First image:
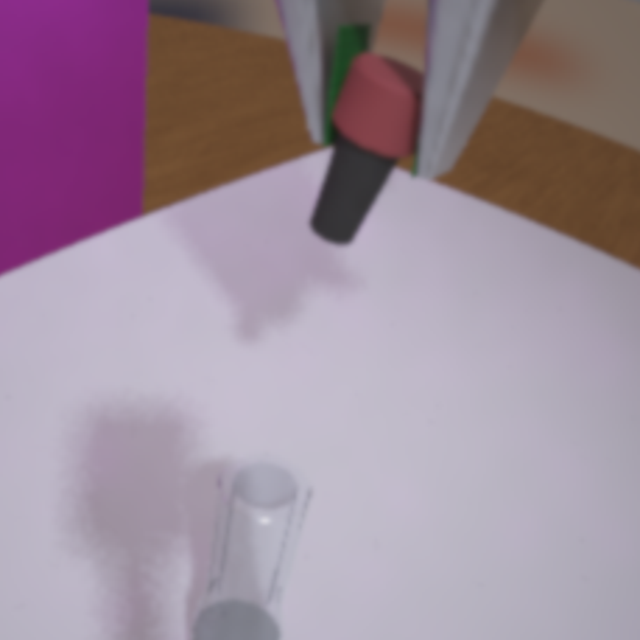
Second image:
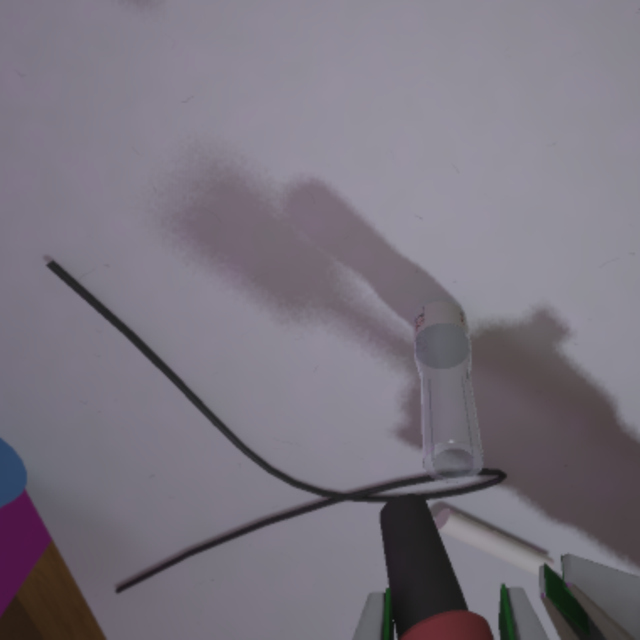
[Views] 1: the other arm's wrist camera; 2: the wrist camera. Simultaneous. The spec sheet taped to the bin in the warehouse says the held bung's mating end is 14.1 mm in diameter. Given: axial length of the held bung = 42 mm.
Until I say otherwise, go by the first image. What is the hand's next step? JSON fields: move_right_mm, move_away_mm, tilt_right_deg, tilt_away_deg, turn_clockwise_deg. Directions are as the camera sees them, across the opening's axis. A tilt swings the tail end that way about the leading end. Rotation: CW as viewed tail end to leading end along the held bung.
{"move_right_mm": -4.8, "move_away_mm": -41.0, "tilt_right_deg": -12, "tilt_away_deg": 7, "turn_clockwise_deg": 0}
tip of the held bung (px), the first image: (331, 230)
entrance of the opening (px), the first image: (265, 485)
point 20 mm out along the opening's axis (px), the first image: (277, 416)
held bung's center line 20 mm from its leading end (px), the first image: (363, 159)
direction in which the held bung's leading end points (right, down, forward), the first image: [-0.22, 0.65, 0.72]
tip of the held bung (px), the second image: (403, 511)
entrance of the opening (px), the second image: (453, 463)
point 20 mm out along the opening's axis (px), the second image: (458, 518)
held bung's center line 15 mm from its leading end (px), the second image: (421, 577)
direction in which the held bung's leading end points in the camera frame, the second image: [-0.27, -0.42, 0.87]
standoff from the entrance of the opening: 44.2 mm
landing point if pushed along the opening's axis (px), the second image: (405, 378)
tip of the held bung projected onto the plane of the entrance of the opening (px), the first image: (305, 380)

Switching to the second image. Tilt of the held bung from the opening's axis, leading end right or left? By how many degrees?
14° left

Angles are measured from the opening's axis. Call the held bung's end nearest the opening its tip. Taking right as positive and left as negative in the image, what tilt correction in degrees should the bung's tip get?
14°
